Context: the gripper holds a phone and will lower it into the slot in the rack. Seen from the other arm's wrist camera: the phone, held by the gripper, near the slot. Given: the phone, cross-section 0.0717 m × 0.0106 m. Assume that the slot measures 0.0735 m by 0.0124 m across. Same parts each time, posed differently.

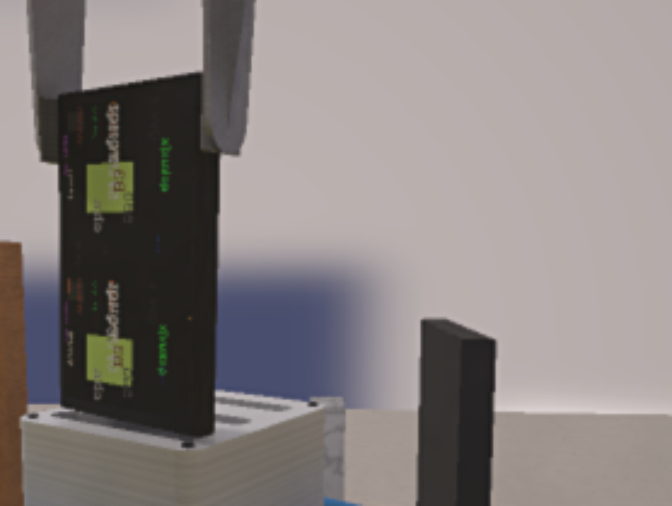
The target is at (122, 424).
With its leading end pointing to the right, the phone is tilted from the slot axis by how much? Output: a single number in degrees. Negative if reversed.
-2

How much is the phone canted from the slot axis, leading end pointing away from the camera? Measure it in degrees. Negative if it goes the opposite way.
1

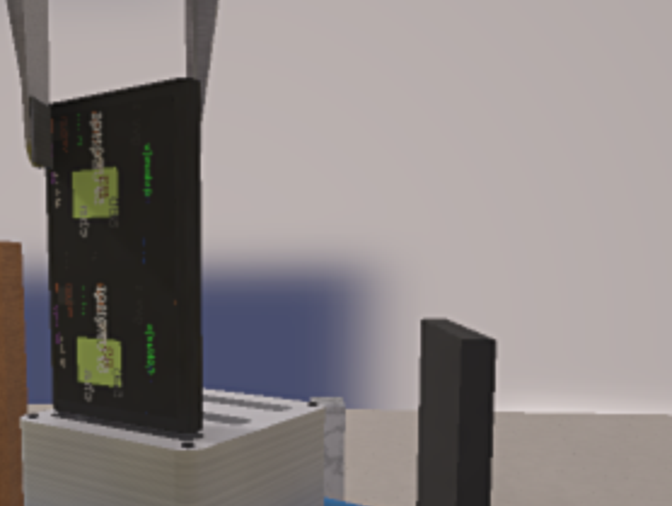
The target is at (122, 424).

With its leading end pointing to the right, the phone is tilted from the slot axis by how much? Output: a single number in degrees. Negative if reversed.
0

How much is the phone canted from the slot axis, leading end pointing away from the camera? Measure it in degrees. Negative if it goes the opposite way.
0

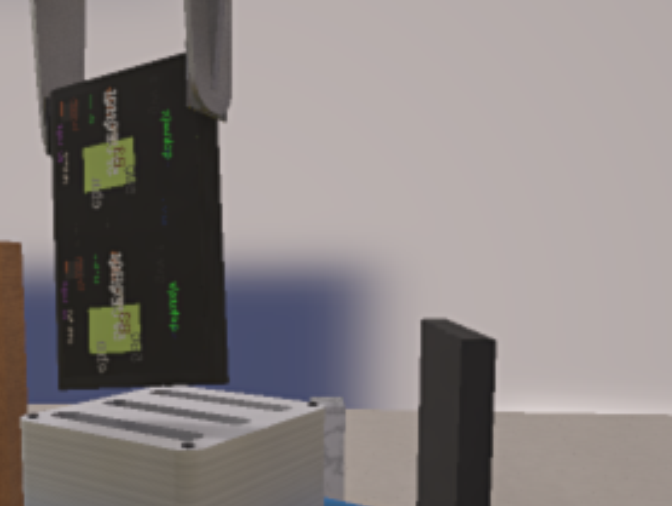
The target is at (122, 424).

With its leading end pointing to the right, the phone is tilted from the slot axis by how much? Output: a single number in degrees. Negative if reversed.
1

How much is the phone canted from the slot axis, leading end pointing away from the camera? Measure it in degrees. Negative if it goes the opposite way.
-10

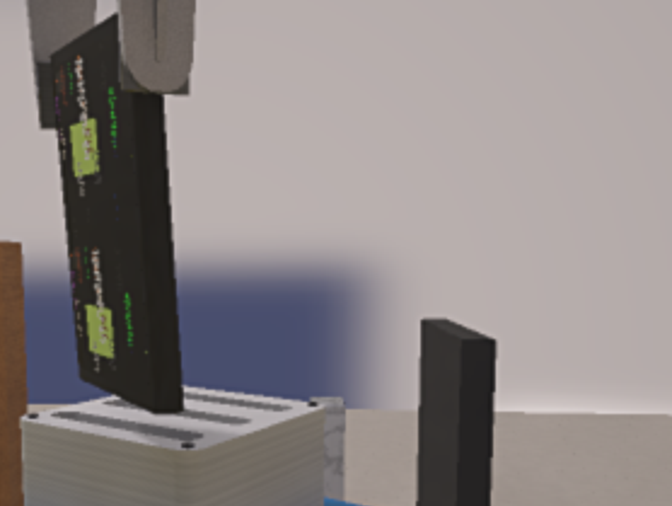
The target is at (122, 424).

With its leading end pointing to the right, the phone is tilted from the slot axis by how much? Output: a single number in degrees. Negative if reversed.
3

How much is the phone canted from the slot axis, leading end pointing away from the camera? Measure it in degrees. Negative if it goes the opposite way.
3

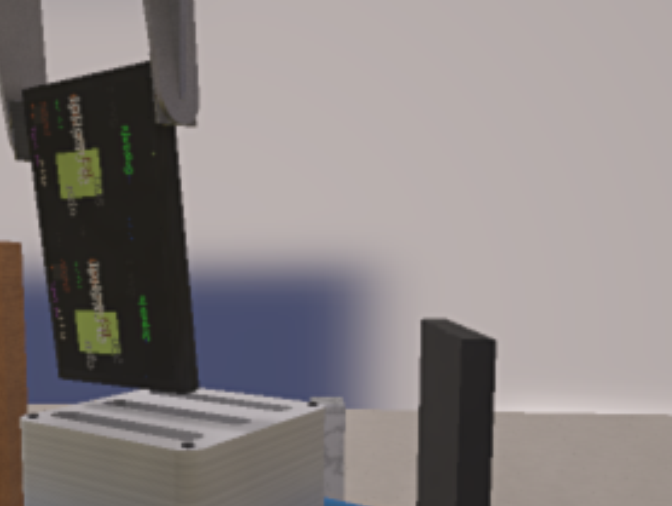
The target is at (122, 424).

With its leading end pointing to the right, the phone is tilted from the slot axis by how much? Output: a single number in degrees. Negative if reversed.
5

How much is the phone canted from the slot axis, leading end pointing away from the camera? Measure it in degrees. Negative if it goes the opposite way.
5

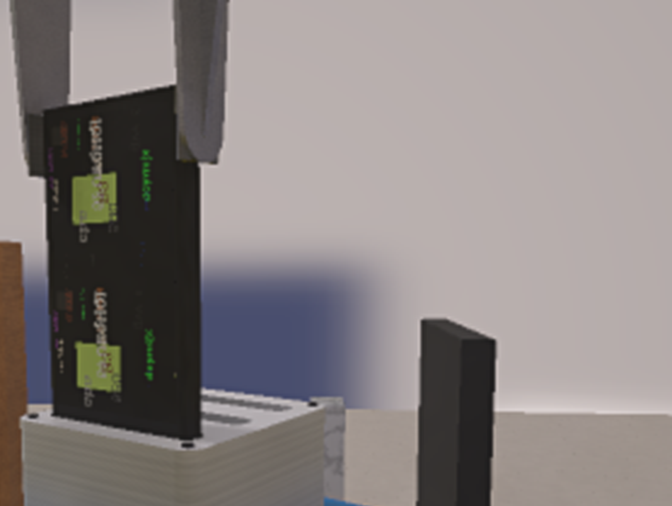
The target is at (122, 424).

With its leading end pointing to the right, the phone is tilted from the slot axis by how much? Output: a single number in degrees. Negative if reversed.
0

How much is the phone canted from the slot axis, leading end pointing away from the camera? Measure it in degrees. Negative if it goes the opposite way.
0
